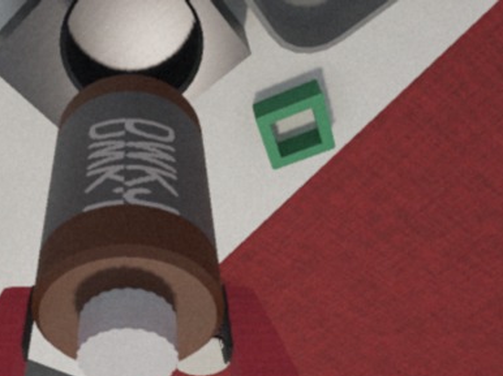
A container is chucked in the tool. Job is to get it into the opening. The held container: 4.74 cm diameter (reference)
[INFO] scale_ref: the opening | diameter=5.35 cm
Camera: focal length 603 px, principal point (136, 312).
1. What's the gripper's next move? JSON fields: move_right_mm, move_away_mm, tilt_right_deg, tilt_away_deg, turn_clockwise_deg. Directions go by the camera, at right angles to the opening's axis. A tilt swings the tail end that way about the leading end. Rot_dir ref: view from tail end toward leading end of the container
{"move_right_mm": 0.2, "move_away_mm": -1.3, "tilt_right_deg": 0, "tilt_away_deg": -1, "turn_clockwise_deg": 0}
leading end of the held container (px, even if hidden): (129, 139)
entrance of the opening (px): (131, 49)
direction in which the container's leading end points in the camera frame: [0.00, -0.76, 0.65]
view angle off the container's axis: 33 degrees
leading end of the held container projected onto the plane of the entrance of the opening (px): (131, 52)
